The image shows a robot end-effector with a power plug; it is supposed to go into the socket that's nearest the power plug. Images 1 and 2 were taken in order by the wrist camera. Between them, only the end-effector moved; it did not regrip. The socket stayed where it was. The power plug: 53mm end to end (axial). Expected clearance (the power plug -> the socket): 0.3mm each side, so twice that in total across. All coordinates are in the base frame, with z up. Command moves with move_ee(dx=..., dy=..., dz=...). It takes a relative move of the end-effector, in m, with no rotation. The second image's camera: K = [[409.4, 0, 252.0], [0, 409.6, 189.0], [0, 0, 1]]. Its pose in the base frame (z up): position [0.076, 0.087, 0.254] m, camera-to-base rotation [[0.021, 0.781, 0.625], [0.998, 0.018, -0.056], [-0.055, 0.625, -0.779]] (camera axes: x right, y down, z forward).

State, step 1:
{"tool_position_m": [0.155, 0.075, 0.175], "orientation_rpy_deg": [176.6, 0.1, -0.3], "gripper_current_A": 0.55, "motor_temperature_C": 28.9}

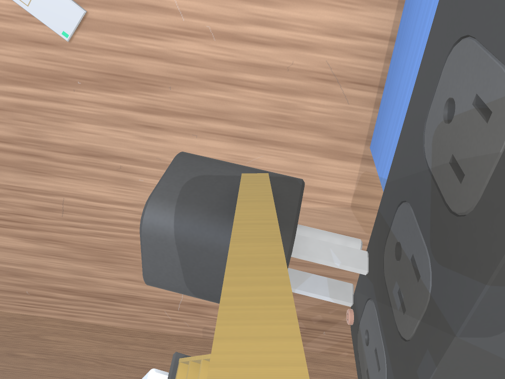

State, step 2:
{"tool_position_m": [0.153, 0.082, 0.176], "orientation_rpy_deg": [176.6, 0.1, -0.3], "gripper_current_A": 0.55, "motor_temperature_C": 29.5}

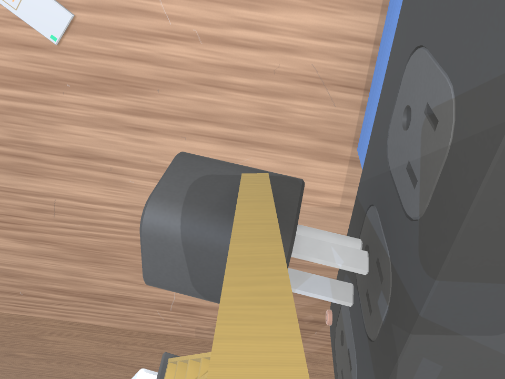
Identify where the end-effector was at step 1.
[0.155, 0.075, 0.175]
